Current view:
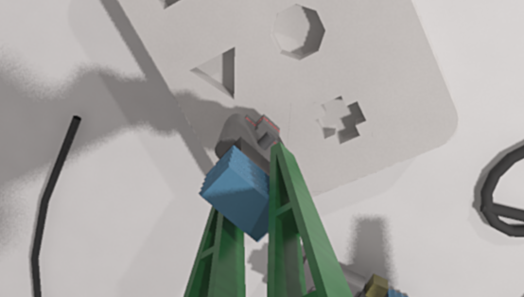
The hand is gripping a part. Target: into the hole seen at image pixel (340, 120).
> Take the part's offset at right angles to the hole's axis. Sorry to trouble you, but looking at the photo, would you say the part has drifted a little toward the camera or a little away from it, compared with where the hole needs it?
away
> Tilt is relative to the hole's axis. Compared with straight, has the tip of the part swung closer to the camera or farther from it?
farther
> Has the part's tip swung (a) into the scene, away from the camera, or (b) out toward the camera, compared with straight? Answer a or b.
a
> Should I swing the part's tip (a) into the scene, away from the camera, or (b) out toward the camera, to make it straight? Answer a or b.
b
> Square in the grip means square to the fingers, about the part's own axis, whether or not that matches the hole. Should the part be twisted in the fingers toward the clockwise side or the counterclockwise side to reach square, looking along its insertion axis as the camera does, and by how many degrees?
the clockwise side, 10.6 degrees
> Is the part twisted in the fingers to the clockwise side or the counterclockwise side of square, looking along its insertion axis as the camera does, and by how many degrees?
the counterclockwise side, 10.6 degrees
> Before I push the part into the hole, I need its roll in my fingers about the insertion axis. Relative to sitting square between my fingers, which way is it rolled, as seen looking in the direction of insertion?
Counterclockwise
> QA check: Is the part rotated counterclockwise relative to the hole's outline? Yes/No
Yes
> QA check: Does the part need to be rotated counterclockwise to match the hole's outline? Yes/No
No
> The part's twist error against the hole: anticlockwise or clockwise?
The twist error is anticlockwise.
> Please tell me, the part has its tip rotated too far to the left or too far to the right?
Too far to the left.
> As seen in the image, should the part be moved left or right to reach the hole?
Right
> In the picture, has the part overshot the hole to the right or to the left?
It has overshot to the left.
